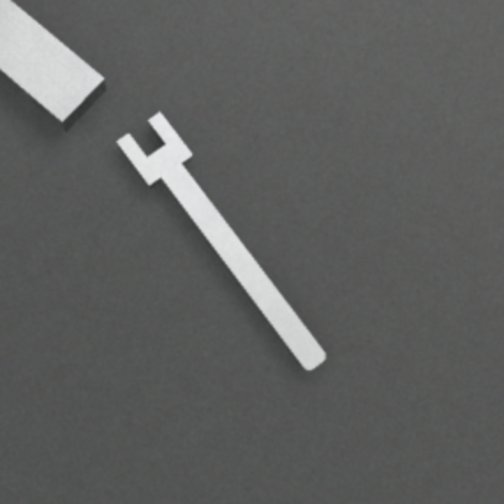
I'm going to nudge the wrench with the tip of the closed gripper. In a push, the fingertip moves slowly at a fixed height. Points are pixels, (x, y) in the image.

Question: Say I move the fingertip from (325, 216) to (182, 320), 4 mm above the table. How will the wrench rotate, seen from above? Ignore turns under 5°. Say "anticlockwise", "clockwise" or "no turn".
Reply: clockwise

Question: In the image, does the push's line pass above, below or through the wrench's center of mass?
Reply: Below it
